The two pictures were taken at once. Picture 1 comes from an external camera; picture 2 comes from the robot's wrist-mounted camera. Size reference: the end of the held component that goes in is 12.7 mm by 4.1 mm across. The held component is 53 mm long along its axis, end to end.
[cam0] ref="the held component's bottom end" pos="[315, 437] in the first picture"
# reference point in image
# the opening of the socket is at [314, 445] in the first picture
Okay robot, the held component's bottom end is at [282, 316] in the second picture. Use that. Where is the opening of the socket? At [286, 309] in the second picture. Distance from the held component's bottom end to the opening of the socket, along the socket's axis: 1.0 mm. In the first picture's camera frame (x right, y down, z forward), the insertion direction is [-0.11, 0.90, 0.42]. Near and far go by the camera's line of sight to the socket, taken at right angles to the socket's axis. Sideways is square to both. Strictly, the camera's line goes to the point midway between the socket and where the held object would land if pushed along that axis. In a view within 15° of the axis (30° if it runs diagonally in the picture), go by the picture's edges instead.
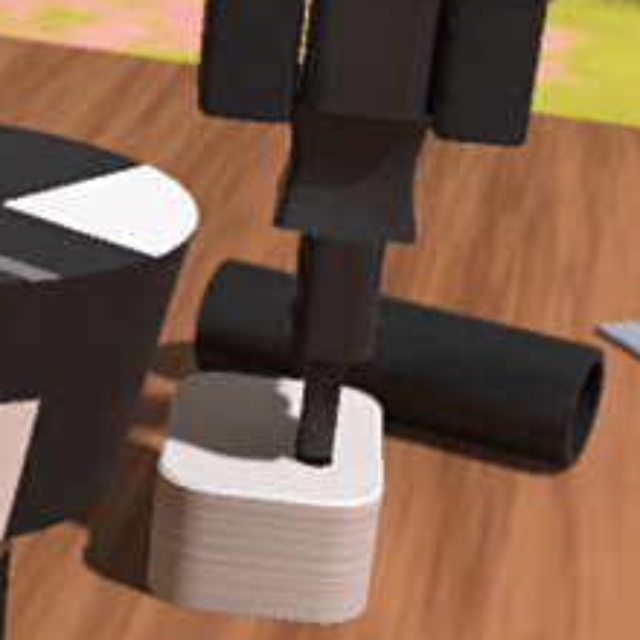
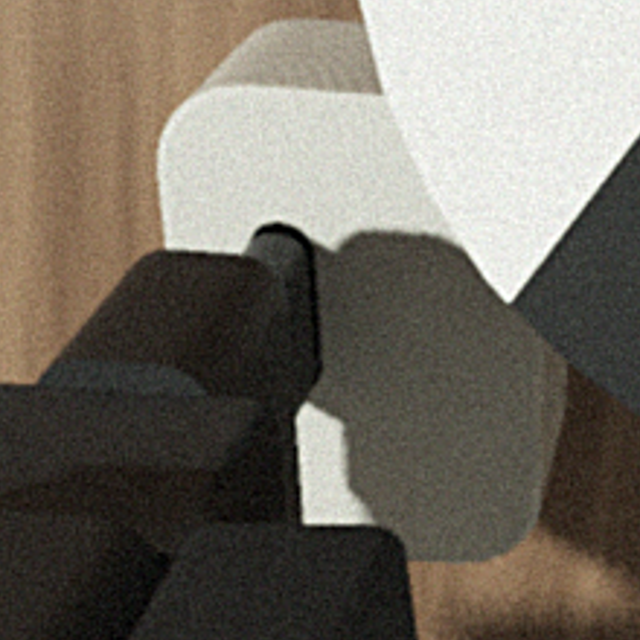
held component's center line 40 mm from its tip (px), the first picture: [360, 93]
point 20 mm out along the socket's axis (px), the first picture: [335, 279]
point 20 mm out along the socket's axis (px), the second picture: [191, 466]
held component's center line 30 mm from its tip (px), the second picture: [120, 579]
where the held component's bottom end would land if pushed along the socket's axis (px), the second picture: [286, 309]
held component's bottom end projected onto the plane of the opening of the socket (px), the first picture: [314, 445]

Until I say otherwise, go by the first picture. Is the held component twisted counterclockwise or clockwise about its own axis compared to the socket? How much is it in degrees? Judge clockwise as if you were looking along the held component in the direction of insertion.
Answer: 0°

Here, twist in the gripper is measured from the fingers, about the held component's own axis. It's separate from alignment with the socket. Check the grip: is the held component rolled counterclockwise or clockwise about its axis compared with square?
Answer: clockwise

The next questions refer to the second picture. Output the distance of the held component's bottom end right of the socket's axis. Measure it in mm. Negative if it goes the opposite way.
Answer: 0.0
